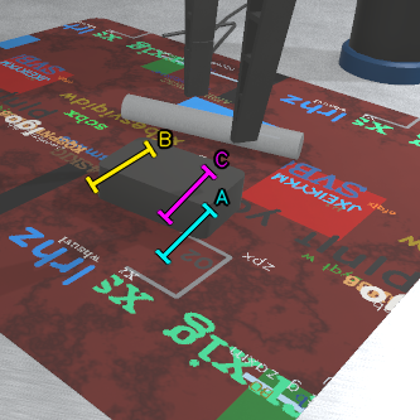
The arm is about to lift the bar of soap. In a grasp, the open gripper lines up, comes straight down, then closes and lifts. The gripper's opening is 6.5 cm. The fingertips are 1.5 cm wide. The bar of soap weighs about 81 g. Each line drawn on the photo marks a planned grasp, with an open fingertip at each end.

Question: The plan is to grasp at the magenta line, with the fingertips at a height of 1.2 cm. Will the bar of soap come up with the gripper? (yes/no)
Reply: yes
